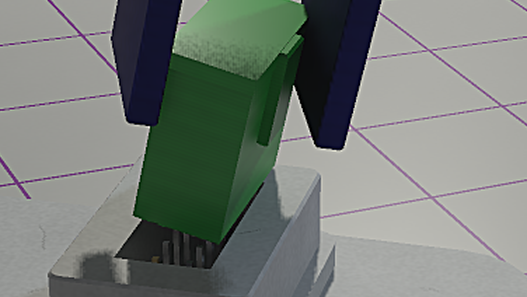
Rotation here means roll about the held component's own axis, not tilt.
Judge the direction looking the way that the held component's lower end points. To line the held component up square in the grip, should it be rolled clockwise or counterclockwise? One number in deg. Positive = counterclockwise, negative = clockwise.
+25
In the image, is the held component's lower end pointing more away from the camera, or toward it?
Away
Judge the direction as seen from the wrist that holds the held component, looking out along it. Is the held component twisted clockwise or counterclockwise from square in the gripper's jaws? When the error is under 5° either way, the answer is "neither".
Clockwise
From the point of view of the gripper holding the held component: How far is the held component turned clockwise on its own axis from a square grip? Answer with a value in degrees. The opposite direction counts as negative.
+25
